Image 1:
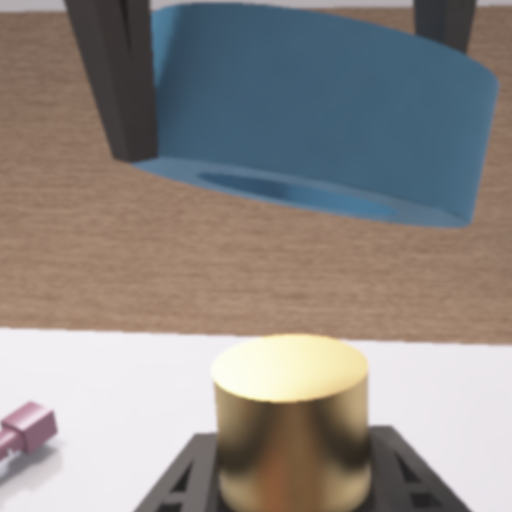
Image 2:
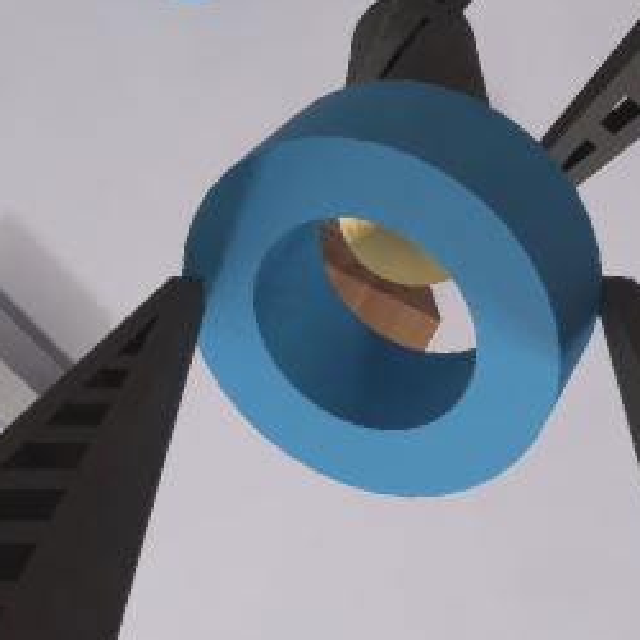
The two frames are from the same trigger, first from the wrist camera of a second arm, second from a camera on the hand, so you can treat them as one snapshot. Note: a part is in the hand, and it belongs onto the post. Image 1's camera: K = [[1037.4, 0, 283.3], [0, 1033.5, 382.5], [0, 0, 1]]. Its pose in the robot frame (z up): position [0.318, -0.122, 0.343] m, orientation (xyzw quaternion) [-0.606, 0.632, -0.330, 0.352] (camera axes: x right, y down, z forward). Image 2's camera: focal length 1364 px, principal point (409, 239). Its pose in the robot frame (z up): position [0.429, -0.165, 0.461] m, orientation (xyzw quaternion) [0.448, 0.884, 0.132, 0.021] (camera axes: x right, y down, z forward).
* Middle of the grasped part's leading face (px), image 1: (297, 195)
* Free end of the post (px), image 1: (290, 365)
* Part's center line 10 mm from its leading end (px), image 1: (310, 124)
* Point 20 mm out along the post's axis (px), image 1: (285, 243)
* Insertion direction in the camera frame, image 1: [0.04, 0.90, 0.43]
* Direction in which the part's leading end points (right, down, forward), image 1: [-0.18, 0.98, 0.09]
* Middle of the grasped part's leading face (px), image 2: (420, 256)
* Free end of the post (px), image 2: (418, 211)
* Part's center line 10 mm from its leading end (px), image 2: (391, 291)
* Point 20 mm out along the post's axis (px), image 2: (420, 258)
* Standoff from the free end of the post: 27.8 mm
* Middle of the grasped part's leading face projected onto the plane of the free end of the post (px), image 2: (418, 191)
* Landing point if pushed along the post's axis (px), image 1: (303, 371)
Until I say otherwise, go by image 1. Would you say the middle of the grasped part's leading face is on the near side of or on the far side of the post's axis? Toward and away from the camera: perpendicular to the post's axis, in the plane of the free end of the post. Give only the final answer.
Near side
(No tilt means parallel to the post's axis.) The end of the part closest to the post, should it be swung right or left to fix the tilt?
It should be swung right.
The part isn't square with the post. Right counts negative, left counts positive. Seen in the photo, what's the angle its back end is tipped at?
-13°
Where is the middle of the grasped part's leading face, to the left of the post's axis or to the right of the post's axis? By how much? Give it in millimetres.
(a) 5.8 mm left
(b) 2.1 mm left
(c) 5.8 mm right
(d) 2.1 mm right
d
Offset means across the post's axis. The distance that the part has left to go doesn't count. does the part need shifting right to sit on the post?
no
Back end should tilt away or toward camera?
toward
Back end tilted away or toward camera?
away
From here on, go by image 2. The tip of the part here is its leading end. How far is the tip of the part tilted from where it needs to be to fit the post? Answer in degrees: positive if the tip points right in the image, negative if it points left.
+23°
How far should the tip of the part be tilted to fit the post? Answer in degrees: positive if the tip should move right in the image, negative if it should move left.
-23°
